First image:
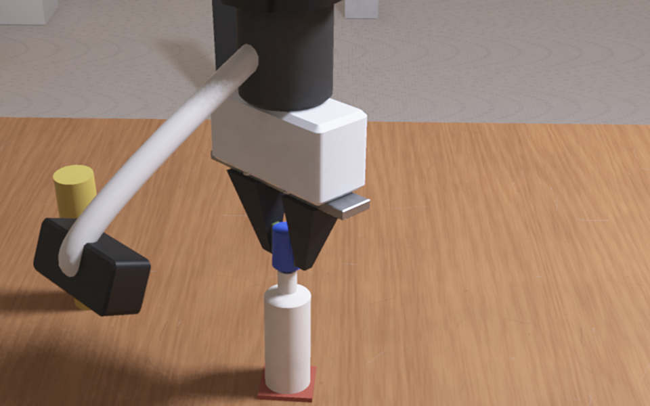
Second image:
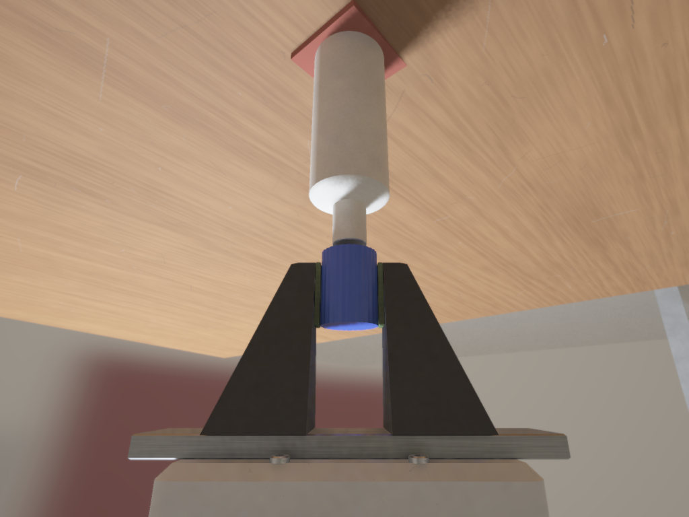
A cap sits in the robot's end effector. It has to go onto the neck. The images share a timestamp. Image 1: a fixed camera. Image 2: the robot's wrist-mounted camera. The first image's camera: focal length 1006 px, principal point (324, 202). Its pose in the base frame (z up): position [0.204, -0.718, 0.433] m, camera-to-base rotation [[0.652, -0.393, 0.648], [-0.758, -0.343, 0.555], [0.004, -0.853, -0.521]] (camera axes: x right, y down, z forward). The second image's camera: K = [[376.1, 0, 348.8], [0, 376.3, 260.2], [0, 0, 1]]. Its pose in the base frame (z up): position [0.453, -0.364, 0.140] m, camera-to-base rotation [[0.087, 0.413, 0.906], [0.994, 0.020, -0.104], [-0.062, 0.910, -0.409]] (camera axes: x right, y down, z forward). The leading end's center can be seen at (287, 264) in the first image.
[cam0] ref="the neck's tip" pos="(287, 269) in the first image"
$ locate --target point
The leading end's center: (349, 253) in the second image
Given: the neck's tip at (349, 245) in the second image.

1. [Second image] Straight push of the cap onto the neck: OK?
Yes. It's lined up and straight, so slide it straight on.

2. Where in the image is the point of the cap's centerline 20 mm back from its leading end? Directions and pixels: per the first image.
(287, 235)

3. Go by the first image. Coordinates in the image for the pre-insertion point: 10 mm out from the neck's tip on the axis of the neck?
(287, 254)

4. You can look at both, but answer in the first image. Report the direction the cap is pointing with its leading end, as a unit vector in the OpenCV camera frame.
[-0.03, 0.91, 0.42]

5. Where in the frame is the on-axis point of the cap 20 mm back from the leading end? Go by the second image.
(349, 312)

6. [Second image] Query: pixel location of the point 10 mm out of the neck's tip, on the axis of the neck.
(349, 273)

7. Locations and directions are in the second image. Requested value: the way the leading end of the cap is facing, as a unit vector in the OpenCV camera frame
[0.00, -0.95, 0.32]

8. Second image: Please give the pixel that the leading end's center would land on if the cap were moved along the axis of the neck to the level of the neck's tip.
(349, 245)

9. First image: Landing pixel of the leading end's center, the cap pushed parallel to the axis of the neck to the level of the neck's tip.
(287, 269)

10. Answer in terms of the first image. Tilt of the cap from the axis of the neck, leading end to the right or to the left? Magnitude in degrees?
left, 1°
